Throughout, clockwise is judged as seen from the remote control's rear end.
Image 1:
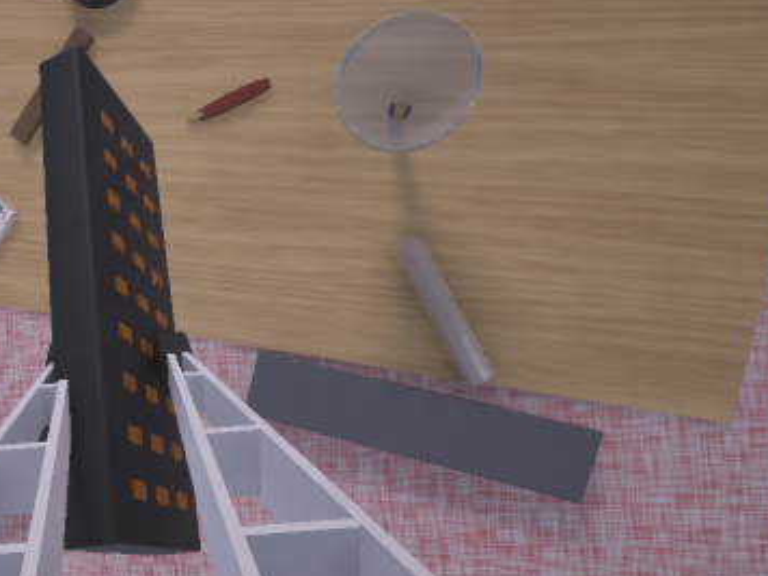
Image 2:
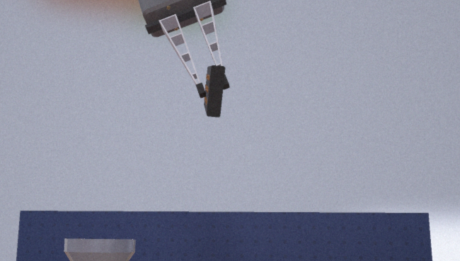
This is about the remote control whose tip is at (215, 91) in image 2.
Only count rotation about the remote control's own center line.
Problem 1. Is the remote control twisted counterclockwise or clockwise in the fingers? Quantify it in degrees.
Counterclockwise, 25°

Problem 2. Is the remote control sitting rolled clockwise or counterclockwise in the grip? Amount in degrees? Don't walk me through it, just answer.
Counterclockwise, 25°
